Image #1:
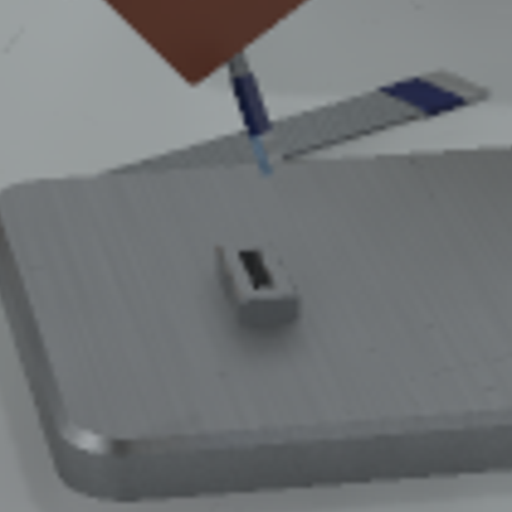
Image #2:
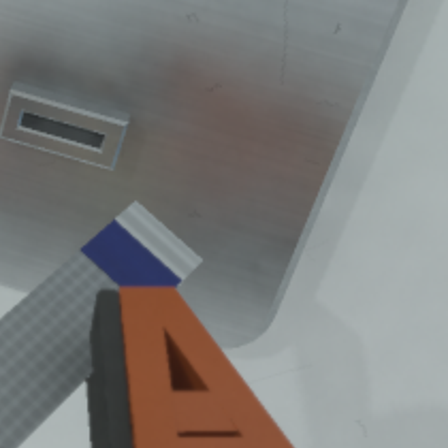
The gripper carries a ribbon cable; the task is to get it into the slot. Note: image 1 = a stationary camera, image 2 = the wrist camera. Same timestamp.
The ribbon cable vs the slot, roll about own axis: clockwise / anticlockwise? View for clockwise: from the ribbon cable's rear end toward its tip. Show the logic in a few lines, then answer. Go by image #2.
Across its tip, its midline runs from (133, 203) to (200, 262)
Matched to the slot, that would run from (129, 211) to (205, 254)
So it's rolled about 16° clockwise
So: Clockwise

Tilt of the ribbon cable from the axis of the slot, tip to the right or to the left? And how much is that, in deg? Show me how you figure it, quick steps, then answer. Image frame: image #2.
Tip at (166, 232)
20 mm back along its center line: (51, 340)
If it were straight, that would be at (159, 338)
The difference has a component of 104.9 px to the left
At about 11.93 px/mm, that's 104.9 / 11.93 = 8.8 mm
Its rear end leans asin(8.8 / 20) = 26° that way, so its tip points to the right
So: Right, 26 deg

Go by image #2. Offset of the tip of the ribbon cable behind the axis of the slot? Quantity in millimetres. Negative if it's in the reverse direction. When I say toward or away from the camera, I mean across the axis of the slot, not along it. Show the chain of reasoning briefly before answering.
Image #2: tip at (166, 232), slot at (61, 131)
Image #1: tip at (274, 173), slot at (256, 267)
Let g be the gap along the axis, d the offset away from image #2's camera, and s the offset to the right in image #2
s ≈ 12.8 mm
In image #2 it looks 6.4 mm out along the axis: 0.37 g + 0.92 d - 0.13 s = 6.4
In image #1 it looks 9.3 mm out along the axis: 0.91 g - 0.13 d - 0.4 s = 9.3
Solving: g = 16.2 mm, d = 2.3 mm
So: 2.3

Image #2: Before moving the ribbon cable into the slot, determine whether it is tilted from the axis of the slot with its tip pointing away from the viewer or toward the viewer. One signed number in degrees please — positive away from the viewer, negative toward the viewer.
-13

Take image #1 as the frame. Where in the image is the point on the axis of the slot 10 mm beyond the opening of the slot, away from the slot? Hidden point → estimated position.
(257, 178)

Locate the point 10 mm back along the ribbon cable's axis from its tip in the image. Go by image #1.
(241, 76)

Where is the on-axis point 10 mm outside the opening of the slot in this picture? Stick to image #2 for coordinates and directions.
(50, 164)

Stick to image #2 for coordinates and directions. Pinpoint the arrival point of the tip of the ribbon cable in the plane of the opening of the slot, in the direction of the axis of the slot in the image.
(170, 170)

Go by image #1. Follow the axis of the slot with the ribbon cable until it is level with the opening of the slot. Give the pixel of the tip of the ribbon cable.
(272, 321)
